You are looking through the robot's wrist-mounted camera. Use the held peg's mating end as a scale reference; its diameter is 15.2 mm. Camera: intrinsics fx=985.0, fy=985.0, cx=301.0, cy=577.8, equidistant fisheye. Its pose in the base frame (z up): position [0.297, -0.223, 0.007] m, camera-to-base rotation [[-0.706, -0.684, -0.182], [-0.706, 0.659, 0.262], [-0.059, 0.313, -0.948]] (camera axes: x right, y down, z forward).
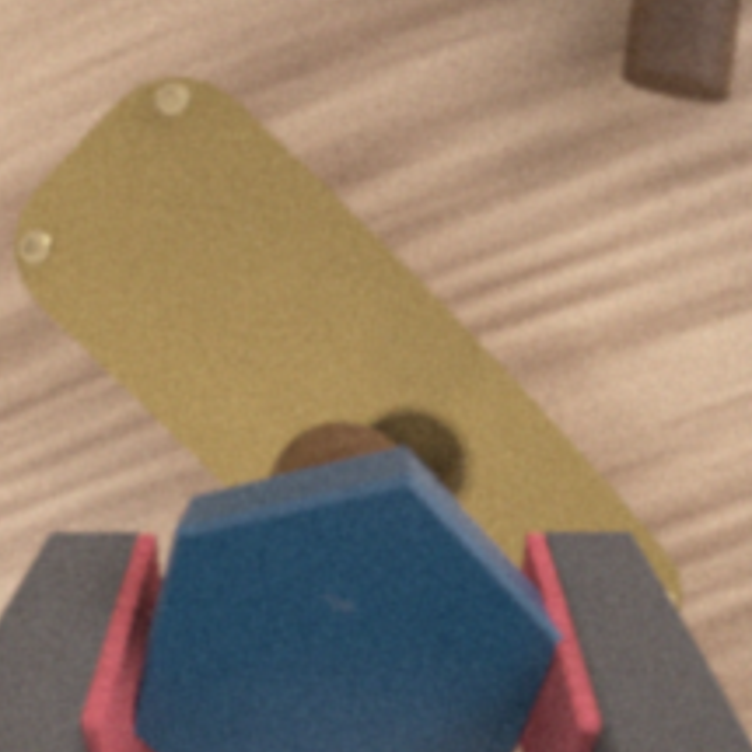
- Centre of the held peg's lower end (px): (340, 493)
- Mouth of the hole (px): (408, 470)
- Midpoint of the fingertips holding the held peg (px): (340, 610)
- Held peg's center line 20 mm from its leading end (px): (340, 557)
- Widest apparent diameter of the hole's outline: 117 px
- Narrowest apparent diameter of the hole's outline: 113 px
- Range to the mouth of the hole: 13.1 cm
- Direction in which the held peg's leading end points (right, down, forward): [0.04, -0.35, 0.94]

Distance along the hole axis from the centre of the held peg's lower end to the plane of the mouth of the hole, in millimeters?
Can't tell exactly when looking along the axis: about 21 to 35 mm. A side view would help.
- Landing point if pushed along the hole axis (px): (345, 444)
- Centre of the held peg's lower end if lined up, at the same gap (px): (420, 526)

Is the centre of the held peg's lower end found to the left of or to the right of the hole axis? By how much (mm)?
8.4 mm left

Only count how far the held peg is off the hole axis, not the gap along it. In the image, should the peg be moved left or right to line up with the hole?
Right

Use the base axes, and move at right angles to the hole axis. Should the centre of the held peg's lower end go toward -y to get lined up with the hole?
Yes

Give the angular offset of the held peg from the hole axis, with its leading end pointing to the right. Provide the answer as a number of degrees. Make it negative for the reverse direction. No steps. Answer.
-1

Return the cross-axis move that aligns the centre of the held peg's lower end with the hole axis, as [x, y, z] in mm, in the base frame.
[-8.3, -3.6, 0.0]

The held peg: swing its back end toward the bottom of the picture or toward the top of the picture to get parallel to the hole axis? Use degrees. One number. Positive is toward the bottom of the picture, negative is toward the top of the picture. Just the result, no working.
-2

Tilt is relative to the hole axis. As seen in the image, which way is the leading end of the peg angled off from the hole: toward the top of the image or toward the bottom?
top

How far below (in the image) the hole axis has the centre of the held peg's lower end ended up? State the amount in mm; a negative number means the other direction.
-3.3

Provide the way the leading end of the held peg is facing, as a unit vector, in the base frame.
[0.04, -0.01, -1.00]
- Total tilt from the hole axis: 3°
